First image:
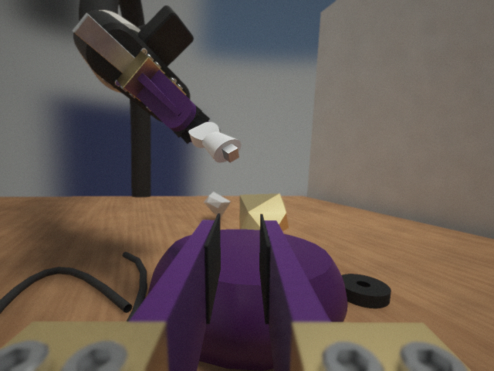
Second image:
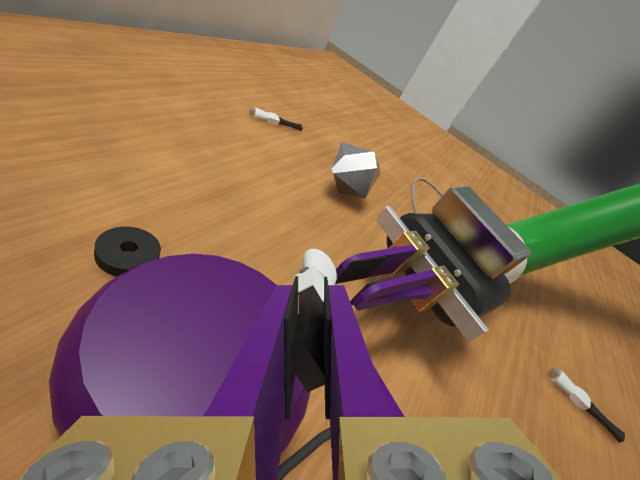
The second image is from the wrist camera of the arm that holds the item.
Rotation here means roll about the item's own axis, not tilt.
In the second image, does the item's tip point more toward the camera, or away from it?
away
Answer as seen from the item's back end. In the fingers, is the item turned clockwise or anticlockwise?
anticlockwise
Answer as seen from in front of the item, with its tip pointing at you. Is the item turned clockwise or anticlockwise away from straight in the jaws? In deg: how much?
29 degrees clockwise
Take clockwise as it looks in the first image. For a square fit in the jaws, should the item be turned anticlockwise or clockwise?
anticlockwise
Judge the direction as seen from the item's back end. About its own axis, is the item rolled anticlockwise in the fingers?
yes
